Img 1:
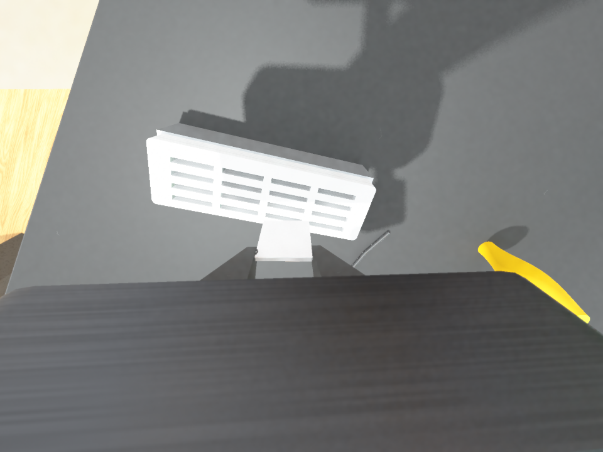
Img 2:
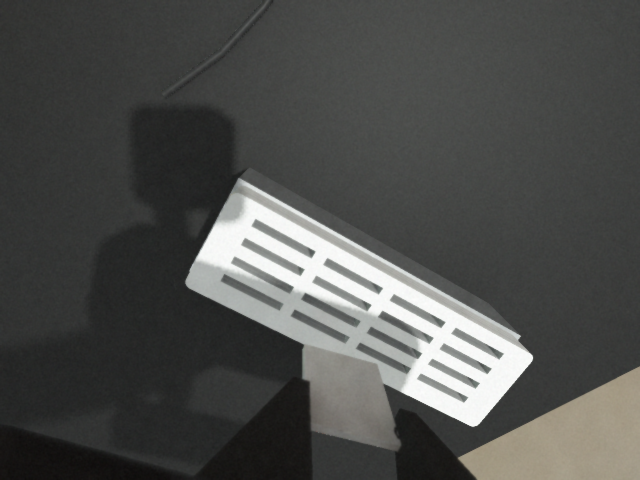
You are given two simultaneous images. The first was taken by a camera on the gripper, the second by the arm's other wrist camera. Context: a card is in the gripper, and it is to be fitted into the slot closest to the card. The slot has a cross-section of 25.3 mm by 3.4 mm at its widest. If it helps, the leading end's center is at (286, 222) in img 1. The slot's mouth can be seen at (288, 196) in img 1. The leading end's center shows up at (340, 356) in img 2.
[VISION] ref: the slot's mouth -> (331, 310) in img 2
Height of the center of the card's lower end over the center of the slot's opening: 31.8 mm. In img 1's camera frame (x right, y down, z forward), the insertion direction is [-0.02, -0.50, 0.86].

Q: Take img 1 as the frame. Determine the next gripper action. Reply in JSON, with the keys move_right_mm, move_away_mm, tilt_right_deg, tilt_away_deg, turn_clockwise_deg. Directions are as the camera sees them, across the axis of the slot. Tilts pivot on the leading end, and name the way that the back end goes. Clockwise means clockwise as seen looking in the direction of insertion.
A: {"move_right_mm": 0.2, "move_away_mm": -1.1, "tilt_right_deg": 0, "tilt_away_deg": 0, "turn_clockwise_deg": 12}
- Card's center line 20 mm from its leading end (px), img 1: (284, 243)
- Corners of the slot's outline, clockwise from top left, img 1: (269, 190), (308, 198), (306, 202), (268, 195)
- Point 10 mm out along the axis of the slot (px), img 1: (288, 203)
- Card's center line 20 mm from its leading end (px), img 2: (347, 401)
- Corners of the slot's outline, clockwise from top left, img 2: (305, 292), (360, 321), (356, 327), (300, 299)
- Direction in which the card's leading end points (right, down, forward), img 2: [-0.04, -0.29, 0.95]
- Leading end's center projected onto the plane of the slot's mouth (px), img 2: (332, 308)
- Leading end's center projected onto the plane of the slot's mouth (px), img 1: (288, 198)
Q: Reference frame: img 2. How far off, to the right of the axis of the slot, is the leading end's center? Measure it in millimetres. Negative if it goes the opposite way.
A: 0.8
